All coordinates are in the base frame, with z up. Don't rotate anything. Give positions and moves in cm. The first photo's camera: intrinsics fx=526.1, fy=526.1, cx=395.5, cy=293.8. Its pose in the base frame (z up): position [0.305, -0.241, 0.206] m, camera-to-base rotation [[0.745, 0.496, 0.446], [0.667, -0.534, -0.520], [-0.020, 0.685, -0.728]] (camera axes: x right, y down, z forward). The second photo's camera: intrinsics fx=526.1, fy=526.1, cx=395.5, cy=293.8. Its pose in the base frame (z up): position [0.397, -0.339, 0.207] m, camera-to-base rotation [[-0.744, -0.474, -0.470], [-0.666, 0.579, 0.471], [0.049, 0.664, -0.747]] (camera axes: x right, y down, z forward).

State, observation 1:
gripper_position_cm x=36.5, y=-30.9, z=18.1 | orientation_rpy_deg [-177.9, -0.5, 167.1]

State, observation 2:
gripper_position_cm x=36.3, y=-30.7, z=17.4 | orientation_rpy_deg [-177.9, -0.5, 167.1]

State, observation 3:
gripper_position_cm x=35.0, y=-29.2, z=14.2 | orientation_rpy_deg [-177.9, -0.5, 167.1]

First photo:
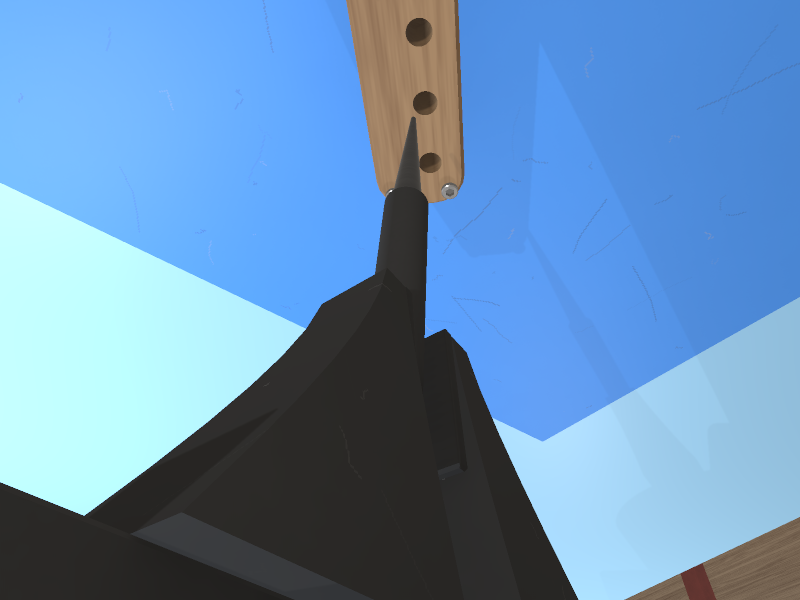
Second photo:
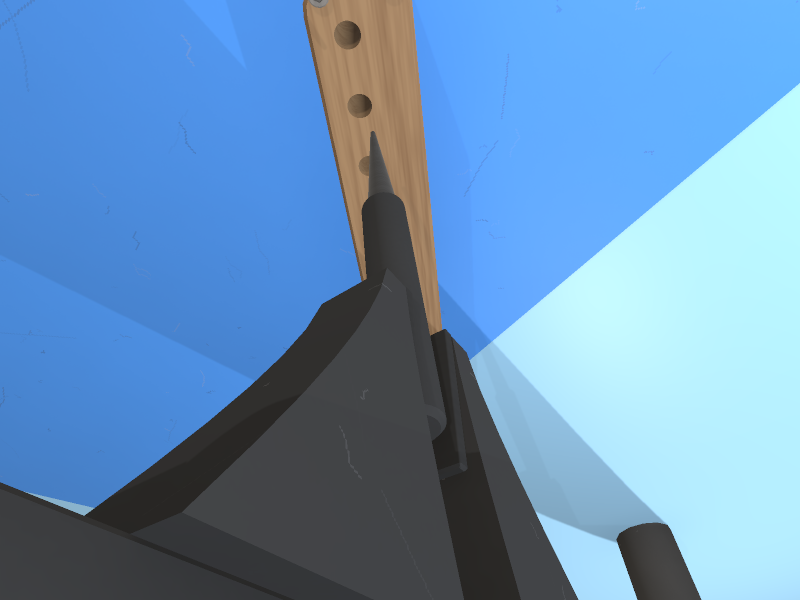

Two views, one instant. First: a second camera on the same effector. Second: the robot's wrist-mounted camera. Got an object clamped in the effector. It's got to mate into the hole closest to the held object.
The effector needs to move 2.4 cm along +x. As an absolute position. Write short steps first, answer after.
Now at x=35.0, y=-29.2, z=14.2
Move by x=2.4, y=0.0, z=0.0
x: 35.0 + 2.4 = 37.4
y: -29.2 + 0.0 = -29.2
z: 14.2 + 0.0 = 14.2
So: x=37.4, y=-29.2, z=14.2

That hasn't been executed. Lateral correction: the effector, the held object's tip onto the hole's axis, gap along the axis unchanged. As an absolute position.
x=35.4, y=-29.1, z=14.2
